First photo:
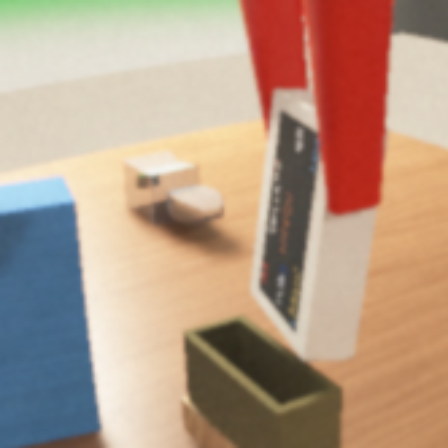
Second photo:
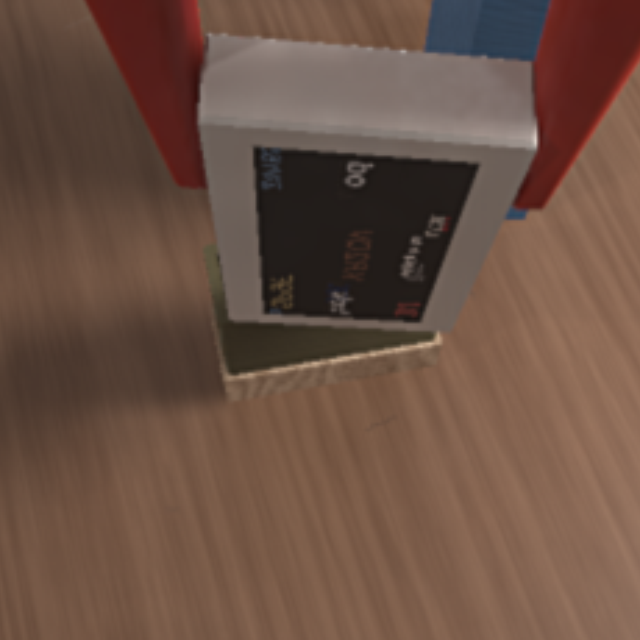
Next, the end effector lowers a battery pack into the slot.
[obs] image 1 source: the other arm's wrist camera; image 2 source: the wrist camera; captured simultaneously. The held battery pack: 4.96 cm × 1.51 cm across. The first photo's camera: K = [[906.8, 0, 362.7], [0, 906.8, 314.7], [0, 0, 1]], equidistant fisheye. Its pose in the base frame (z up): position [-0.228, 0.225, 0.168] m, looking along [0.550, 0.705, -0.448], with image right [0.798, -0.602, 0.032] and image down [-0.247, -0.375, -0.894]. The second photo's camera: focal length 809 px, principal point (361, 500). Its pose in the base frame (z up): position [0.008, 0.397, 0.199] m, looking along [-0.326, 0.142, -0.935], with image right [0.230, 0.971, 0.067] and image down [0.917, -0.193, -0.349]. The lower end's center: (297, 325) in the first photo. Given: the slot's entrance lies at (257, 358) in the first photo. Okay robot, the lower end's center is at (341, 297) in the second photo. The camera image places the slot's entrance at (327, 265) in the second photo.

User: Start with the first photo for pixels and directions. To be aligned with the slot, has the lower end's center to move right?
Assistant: no
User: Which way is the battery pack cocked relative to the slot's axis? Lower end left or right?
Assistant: left
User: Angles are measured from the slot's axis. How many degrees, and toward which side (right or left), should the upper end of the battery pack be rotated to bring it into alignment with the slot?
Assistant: 7° to the left
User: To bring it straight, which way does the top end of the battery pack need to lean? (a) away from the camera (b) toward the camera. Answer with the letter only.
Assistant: b
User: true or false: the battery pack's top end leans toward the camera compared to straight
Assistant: false
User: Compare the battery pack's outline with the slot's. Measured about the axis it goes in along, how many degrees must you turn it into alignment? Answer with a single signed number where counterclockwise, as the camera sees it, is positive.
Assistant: +14 degrees
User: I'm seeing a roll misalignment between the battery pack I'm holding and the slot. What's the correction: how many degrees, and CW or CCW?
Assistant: 14° CCW
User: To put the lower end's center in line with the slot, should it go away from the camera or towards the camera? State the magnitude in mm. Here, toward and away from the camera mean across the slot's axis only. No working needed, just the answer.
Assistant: towards, 7.4 mm
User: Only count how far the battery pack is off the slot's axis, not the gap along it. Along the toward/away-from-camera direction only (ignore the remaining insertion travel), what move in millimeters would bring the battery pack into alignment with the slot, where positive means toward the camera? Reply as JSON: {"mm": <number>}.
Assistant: {"mm": 7.4}
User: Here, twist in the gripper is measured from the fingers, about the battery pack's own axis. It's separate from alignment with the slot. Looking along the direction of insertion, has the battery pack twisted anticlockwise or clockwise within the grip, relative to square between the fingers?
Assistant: anticlockwise
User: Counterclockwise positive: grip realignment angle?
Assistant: -2°
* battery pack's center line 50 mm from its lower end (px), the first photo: (320, 162)
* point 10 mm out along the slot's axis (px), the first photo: (257, 328)
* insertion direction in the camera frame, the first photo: [-0.03, 0.89, 0.45]
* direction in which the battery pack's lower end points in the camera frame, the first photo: [-0.15, 0.92, 0.37]
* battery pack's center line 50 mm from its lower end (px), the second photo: (361, 159)
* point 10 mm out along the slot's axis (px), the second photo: (329, 238)
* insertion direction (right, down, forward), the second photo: [-0.07, 0.35, 0.93]
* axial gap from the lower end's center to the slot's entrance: 7.2 mm
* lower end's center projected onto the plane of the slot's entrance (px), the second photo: (340, 315)
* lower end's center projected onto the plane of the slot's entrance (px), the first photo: (298, 346)
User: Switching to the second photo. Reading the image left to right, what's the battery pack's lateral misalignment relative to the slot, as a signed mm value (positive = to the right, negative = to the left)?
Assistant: +3.7 mm
